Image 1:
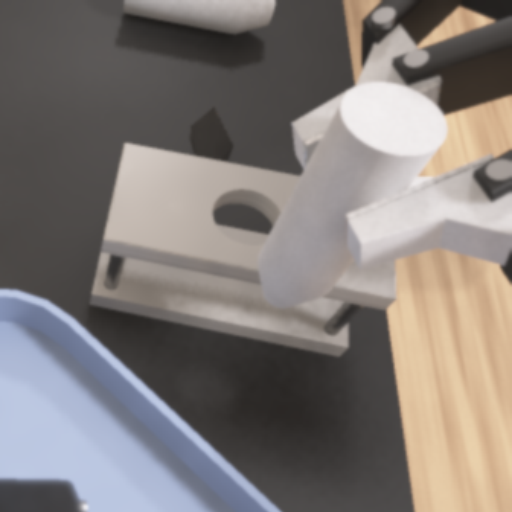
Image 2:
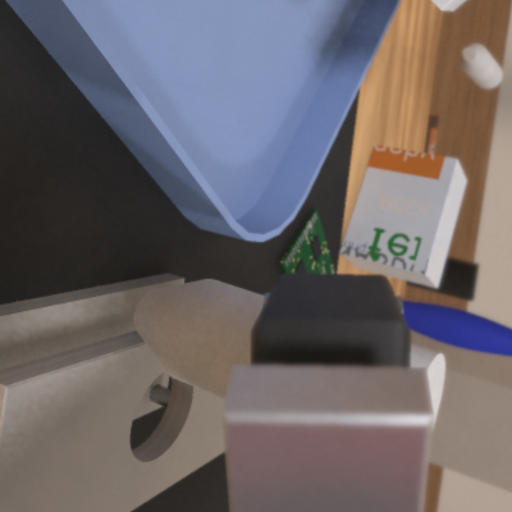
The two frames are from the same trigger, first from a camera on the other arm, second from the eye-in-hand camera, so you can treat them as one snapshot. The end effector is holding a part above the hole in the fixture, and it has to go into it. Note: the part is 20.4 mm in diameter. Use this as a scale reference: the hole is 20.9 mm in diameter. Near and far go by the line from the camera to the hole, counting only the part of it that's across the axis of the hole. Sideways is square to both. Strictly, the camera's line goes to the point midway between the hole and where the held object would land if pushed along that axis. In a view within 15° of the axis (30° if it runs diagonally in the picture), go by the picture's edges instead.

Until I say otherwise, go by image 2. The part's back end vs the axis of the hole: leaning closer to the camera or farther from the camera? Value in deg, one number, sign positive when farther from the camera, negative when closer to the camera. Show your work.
If it were straight, the part would be seen about 53° from end-on
It's seen about 54° from end-on
Its back end leans 54 - 53 = 1° farther from the camera, so its tip points closer to the camera
Answer: 1

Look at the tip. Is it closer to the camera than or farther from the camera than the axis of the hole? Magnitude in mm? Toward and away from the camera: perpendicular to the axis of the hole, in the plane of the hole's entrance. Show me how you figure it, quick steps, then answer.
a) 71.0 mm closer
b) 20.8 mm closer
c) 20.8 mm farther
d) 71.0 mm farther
Image 2: tip at (149, 311), hole at (163, 413)
Image 1: tip at (279, 294), hole at (247, 216)
Let g be the gap along the axis, d the offset away from image 2's camera, and s the offset downward in image 2
s ≈ -18.4 mm
In image 2 it looks -11.6 mm out along the axis: 0.84 g + 0.54 d + 0.04 s = -11.6
In image 1 it looks 17.5 mm across the axis (right is positive): -0.99 d + 0.17 s = 17.5
Solving: g = 0.5 mm, d = -20.8 mm
Answer: b

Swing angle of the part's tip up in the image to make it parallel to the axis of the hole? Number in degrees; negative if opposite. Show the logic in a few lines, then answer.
Tip at (149, 311)
20 mm back along its center line: (227, 340)
If it were straight, that would be at (227, 337)
The difference has a component of 2.3 px down in the image
At about 5.32 px/mm, that's 2.3 / 5.32 = 0.4 mm
Its back end leans asin(0.4 / 20) = 1° that way, so its tip points up in the image
Answer: -1

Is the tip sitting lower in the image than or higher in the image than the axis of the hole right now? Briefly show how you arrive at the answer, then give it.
Tip at (149, 311), hole at (163, 413)
Gap along the axis ≈ 0.3 mm
Pushed straight in, it lands at (148, 310)
Its miss has a component of 91.0 px up in the image
Scale that way ≈ 4.95 px/mm
Offset = 91.0 / 4.95 = 18.4 mm
Answer: higher

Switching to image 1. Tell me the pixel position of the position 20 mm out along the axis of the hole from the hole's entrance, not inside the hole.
(271, 168)

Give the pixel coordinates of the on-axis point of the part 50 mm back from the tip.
(365, 160)

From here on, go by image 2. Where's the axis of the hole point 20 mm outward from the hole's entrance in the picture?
(236, 443)

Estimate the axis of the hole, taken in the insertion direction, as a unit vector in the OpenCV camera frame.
[-0.90, -0.16, 0.41]

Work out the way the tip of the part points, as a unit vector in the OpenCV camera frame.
[-0.90, -0.19, 0.40]

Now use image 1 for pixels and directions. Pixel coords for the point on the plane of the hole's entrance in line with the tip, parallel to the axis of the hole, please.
(279, 295)

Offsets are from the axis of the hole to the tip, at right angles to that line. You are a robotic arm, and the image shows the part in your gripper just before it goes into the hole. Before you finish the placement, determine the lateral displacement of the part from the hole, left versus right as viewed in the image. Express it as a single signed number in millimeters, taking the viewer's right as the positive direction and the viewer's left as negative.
+18.9 mm

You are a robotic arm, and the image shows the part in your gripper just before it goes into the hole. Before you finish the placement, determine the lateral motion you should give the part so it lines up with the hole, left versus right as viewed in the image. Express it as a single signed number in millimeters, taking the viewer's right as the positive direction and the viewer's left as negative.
-18.9 mm

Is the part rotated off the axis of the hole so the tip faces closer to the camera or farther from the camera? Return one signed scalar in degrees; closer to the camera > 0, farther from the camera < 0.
1
